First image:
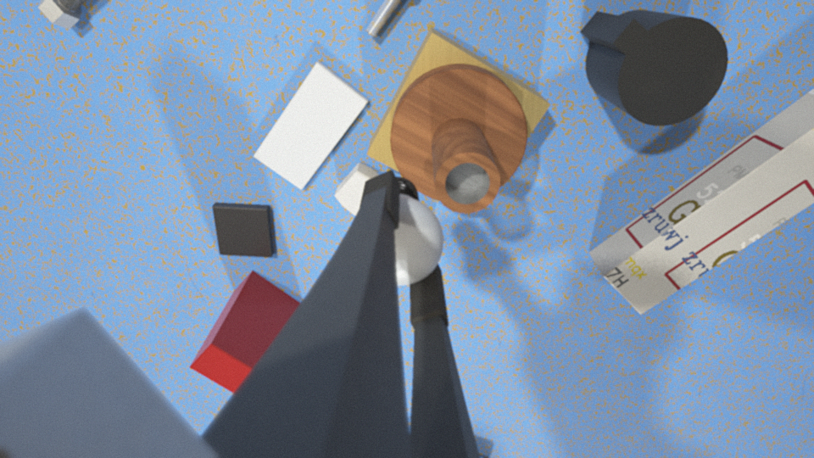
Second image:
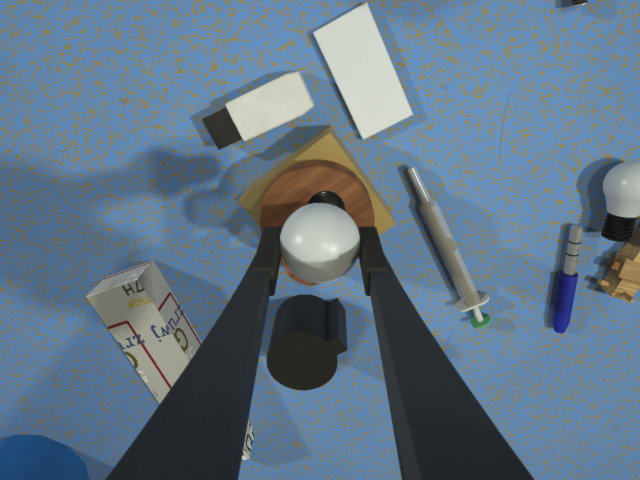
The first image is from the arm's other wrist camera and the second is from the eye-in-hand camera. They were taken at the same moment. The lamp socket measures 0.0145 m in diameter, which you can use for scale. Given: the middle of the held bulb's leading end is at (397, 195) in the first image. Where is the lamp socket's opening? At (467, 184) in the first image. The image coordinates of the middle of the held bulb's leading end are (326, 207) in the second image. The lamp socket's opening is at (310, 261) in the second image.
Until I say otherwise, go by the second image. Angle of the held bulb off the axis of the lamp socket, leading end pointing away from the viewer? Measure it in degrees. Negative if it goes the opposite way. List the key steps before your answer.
If it were straight, the held bulb would be seen about 19° from end-on
It's seen about 22° from end-on
Its tail end leans 22 - 19 = 3° away from the viewer, so its leading end points toward the viewer
So: -3
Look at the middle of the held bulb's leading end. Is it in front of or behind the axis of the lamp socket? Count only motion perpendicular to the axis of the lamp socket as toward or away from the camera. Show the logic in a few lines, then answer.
The second image: leading end at (326, 207), lamp socket at (310, 261)
The first image: leading end at (397, 195), lamp socket at (467, 184)
Let g be the gap along the axis, d the offset away from the second image's camera, and s the offset to the right in the second image
s ≈ 4.4 mm
In the second image it looks -19.9 mm out along the axis: 0.44 g + 0.9 d - 0.03 s = -19.9
In the first image it looks -22.9 mm across the axis (right is positive): 1.0 d - 0.08 s = -22.9
Solving: g = 1.2 mm, d = -22.5 mm
So: In front
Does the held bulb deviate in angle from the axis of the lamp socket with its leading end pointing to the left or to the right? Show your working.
Leading end at (326, 207)
30 mm back along its center line: (319, 244)
If it were straight, that would be at (324, 240)
The difference has a component of 4.8 px to the left
At about 3.33 px/mm, that's 4.8 / 3.33 = 1.4 mm
Its tail end leans asin(1.4 / 30) = 3° that way, so its leading end points to the right
So: Right
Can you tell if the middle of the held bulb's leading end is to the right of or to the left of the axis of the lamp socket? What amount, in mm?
4.4 mm right
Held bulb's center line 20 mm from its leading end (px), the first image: (398, 224)
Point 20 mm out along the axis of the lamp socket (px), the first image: (473, 210)
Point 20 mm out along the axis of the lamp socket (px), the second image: (307, 286)
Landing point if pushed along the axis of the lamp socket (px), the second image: (326, 206)
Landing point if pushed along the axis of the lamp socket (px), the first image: (397, 193)
